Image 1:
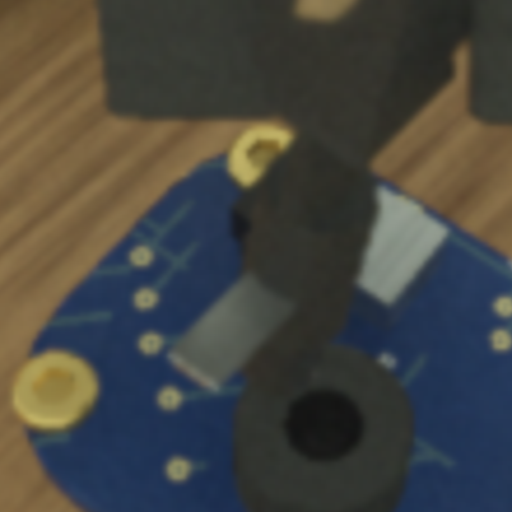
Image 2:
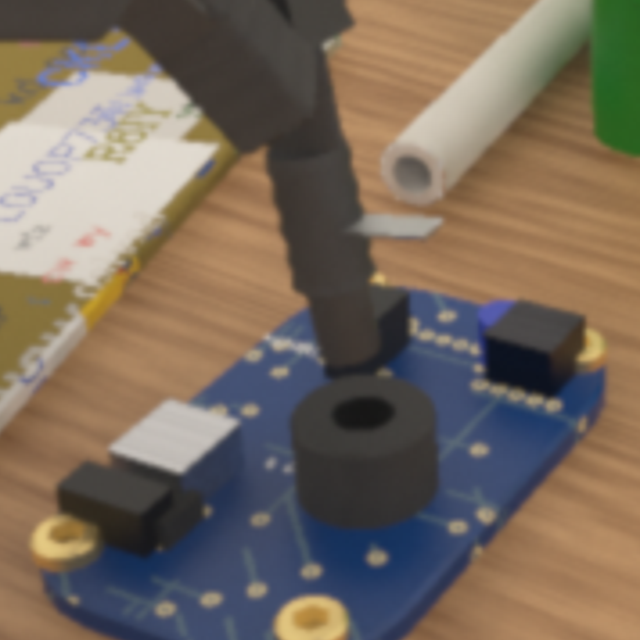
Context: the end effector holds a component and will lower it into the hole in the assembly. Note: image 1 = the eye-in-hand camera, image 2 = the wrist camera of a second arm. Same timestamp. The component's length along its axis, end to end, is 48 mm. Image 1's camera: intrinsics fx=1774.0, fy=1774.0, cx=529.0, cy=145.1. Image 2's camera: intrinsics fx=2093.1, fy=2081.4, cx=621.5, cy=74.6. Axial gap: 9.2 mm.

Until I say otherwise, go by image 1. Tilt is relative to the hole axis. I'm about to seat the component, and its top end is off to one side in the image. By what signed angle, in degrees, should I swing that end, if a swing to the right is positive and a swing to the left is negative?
-8°
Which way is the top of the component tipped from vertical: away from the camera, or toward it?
away
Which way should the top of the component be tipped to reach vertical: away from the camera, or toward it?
toward
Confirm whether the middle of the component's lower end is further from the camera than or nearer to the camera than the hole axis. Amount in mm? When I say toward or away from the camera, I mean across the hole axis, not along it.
0.7 mm further
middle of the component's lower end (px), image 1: [276, 362]
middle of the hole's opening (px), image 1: [324, 423]
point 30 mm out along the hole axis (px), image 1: [335, 228]
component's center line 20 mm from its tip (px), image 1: [322, 191]
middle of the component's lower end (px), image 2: [350, 352]
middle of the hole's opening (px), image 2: [362, 412]
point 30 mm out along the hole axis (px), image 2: [342, 131]
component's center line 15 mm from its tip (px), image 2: [317, 202]
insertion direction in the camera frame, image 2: [0.01, 0.90, 0.43]
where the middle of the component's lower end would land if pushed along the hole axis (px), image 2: [356, 435]
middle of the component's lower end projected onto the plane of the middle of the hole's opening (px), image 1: [276, 414]
